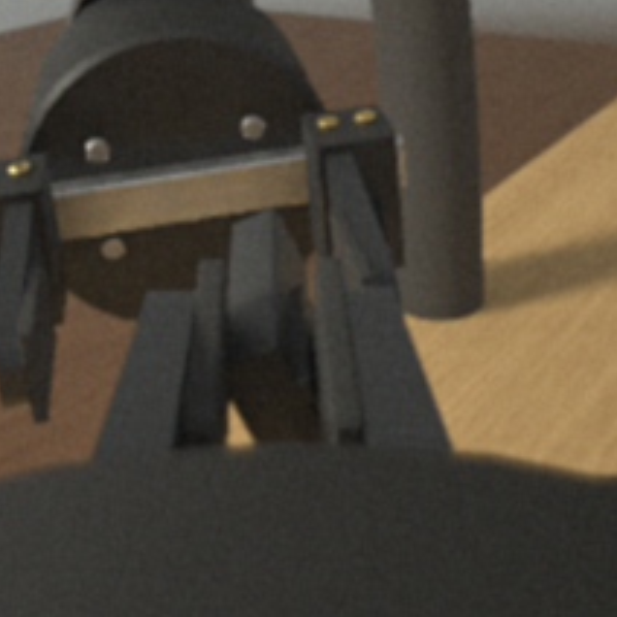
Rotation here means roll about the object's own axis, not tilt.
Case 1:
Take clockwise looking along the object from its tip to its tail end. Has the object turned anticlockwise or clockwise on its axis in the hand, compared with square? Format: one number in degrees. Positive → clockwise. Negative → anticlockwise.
+26
